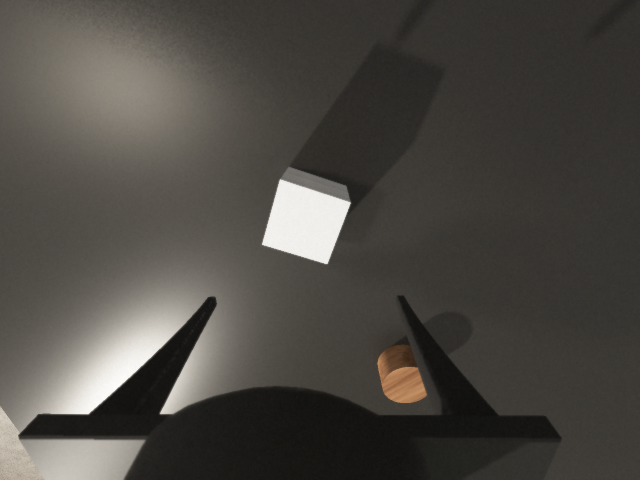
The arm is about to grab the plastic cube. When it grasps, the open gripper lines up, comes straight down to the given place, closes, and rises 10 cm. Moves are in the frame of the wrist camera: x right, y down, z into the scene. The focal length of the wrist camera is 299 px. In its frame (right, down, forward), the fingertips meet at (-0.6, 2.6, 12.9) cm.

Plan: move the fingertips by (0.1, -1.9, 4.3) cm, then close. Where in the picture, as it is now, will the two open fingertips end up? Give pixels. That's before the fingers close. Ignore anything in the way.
(244, 252) and (379, 250)

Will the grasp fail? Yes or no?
Yes

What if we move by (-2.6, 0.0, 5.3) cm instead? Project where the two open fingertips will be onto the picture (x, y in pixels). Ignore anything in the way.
(203, 282) and (330, 281)

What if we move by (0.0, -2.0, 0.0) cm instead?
(216, 253) and (396, 251)
